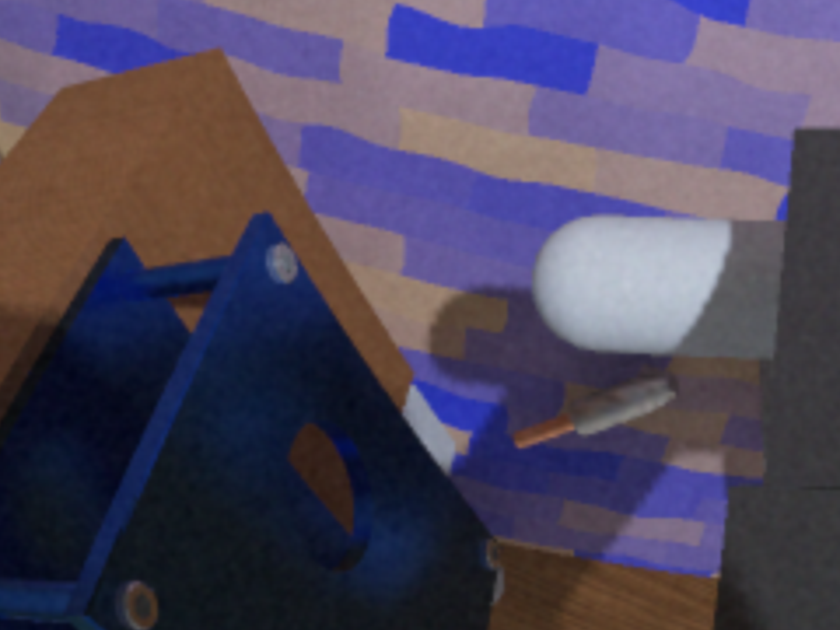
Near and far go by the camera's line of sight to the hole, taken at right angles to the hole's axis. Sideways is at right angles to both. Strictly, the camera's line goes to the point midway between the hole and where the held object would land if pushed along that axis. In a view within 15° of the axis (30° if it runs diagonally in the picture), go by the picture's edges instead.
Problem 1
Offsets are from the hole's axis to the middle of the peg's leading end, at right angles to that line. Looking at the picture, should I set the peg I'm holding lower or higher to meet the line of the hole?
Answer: lower
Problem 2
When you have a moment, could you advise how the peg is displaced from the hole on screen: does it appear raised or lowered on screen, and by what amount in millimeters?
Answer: Raised, 25.9 mm
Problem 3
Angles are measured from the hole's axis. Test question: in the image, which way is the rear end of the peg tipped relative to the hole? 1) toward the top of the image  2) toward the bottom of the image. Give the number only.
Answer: 2
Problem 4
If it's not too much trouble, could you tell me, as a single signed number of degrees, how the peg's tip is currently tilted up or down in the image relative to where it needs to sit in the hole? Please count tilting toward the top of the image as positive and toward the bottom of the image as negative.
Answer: +13°
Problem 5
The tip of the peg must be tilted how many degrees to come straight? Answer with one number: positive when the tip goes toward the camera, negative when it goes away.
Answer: -6°
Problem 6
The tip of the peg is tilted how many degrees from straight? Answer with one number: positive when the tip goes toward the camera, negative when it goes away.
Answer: +6°
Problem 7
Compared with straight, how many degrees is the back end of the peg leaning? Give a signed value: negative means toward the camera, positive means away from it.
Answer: +6°
